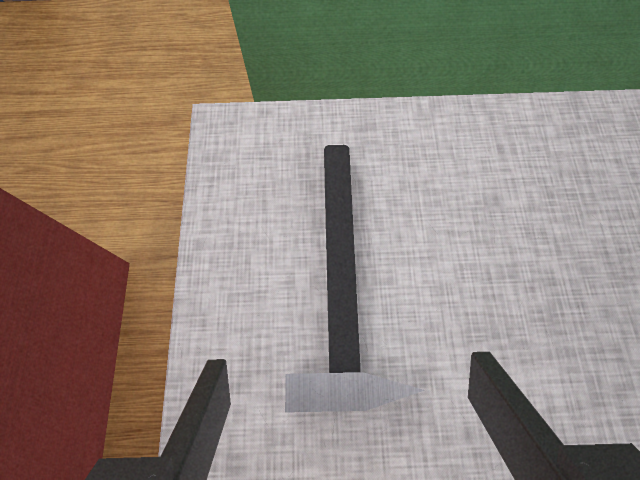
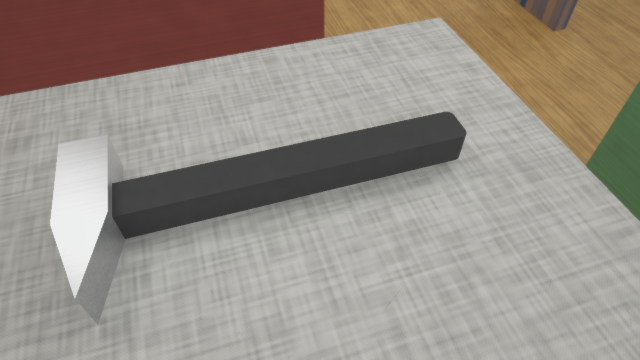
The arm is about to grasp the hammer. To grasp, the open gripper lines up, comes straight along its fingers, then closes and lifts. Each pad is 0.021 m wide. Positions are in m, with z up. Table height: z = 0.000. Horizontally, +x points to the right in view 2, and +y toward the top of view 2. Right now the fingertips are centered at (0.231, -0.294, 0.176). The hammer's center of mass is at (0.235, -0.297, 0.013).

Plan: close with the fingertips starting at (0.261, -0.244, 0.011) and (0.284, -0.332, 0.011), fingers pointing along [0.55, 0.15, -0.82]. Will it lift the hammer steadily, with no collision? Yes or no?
Yes
